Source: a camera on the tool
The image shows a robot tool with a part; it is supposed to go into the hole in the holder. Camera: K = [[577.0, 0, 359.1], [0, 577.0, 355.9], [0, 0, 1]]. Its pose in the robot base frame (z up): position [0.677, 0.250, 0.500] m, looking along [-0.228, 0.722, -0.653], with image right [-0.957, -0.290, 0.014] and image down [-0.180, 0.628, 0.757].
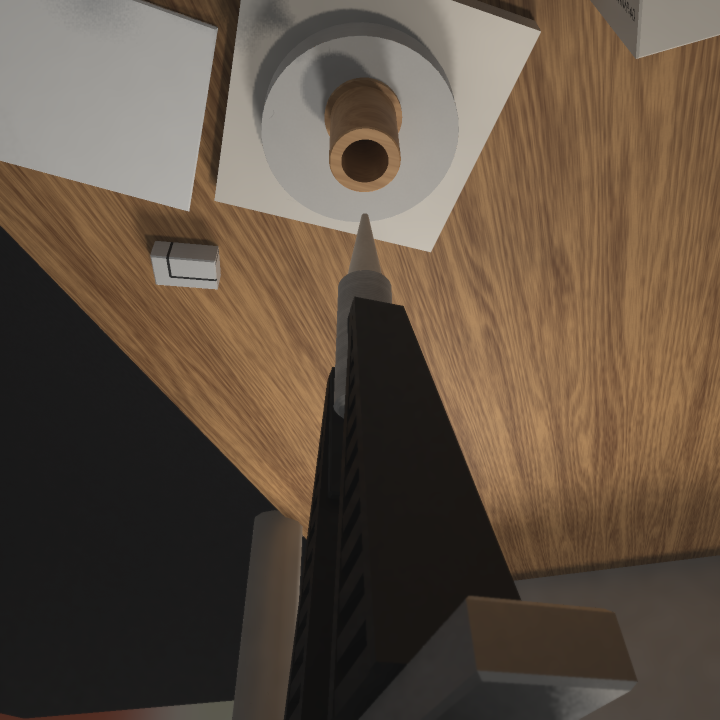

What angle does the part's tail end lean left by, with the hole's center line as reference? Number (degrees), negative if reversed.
1
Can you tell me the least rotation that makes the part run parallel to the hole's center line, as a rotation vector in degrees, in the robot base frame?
[6, 1, 0]
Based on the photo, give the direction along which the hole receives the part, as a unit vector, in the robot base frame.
[0.00, 0.00, -1.00]
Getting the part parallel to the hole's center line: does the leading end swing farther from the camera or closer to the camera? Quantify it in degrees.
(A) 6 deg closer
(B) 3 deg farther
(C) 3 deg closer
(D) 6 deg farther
D
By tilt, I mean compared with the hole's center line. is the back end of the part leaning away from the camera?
yes
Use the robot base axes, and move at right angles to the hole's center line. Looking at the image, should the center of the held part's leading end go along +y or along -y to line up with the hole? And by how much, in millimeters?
0 mm
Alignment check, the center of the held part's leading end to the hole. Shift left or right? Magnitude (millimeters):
right, 1 mm
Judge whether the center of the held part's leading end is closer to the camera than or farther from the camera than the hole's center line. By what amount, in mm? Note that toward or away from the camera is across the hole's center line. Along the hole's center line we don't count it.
0 mm
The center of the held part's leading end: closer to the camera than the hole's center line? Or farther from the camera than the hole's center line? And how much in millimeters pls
0 mm
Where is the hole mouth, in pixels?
(364, 161)
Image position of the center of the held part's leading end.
(364, 216)
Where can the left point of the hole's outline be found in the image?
(341, 162)
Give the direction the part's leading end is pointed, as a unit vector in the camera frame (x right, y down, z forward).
[0.01, -0.82, 0.57]
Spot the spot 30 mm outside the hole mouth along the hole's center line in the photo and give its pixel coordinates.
(367, 221)
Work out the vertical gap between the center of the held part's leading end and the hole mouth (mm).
28 mm
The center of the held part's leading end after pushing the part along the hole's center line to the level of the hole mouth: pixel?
(363, 160)
